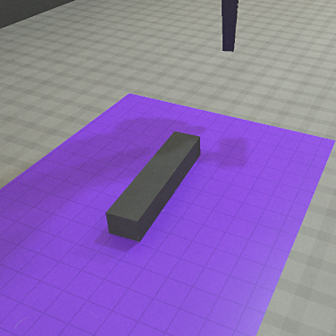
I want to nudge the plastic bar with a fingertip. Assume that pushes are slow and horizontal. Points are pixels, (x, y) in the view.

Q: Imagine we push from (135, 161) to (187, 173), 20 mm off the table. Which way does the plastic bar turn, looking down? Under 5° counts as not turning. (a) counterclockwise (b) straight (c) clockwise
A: c
